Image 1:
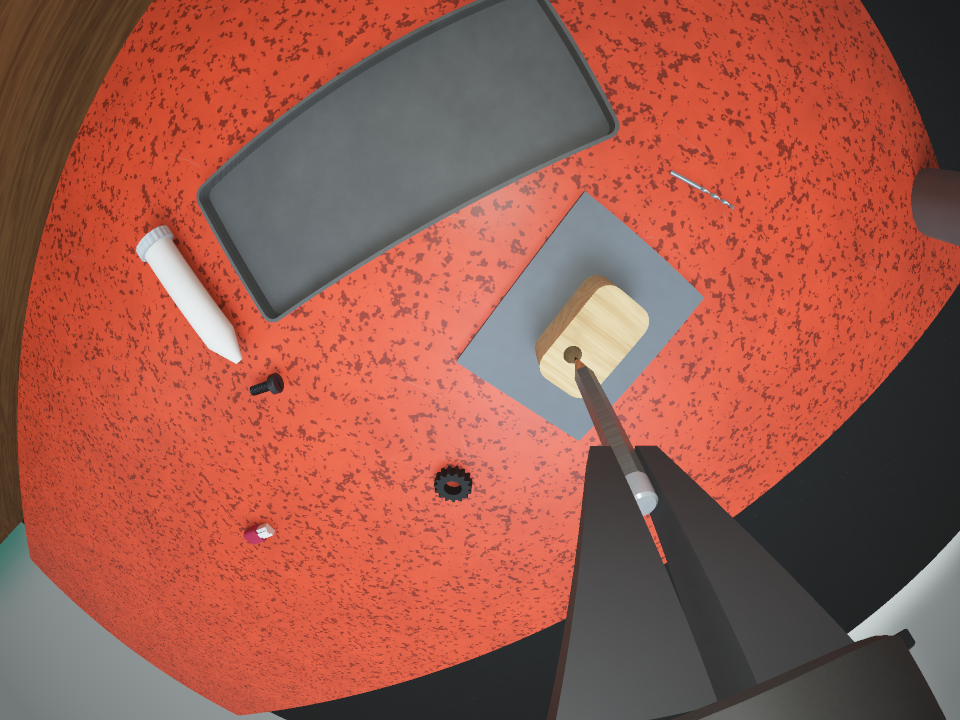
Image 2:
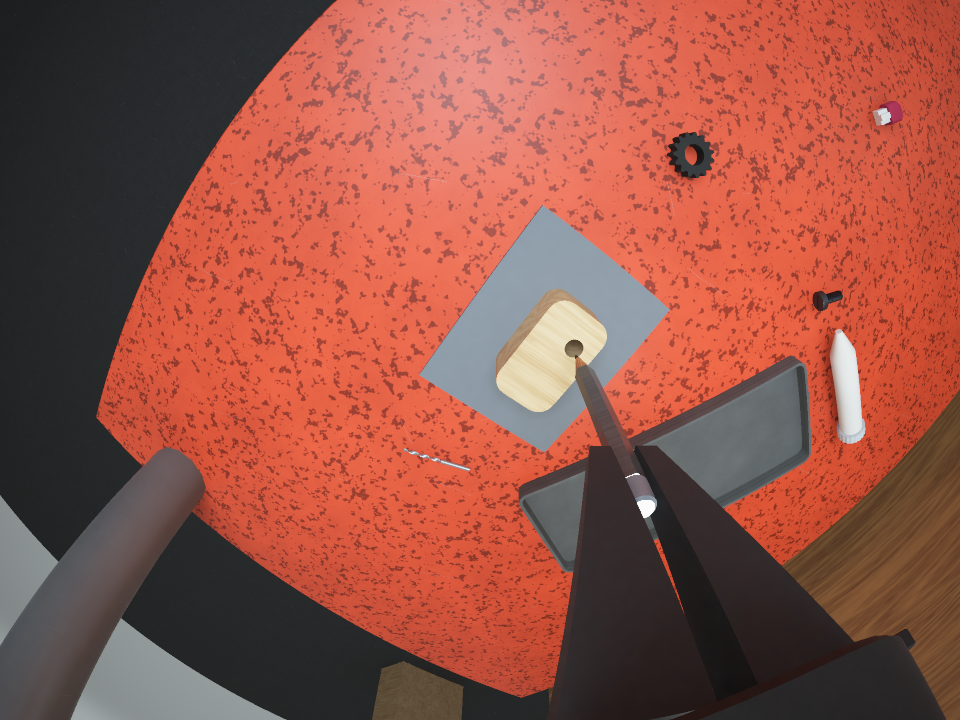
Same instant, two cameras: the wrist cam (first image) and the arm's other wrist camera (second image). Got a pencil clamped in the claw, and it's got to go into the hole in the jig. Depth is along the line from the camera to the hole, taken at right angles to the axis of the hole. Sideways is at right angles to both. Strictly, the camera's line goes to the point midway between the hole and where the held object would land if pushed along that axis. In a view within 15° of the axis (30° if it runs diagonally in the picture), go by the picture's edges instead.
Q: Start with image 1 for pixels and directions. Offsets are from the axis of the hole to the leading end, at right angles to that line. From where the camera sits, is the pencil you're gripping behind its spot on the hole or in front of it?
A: In front
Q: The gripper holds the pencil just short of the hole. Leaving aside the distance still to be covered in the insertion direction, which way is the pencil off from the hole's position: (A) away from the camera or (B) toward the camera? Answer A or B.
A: B
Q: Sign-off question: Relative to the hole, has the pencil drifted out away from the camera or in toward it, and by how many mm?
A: In toward the camera, 1 mm
